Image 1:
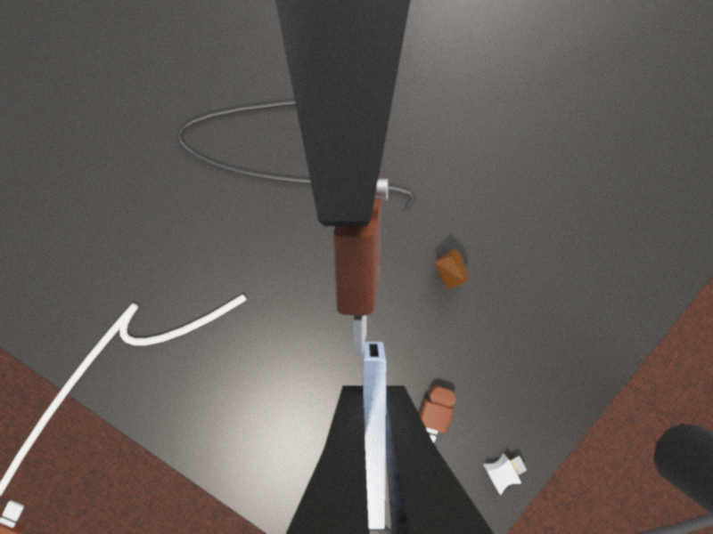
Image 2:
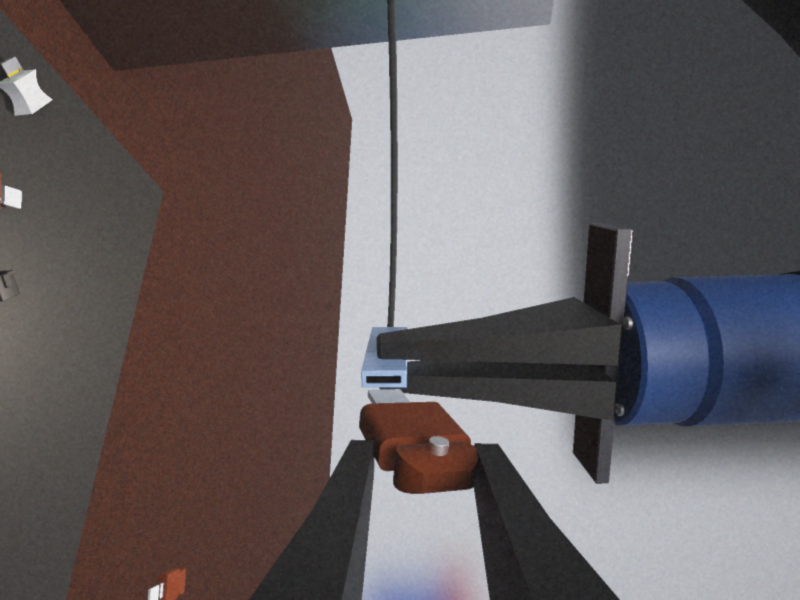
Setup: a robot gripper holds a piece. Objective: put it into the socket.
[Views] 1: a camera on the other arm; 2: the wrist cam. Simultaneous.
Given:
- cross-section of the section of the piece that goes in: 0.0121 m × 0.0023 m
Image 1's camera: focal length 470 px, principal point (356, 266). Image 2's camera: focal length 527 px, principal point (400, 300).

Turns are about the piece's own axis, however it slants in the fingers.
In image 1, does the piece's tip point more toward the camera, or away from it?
away
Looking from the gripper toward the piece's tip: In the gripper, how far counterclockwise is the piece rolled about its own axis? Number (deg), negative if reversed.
-5
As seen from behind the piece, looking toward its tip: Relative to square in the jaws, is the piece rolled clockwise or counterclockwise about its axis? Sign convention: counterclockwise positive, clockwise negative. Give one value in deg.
-5
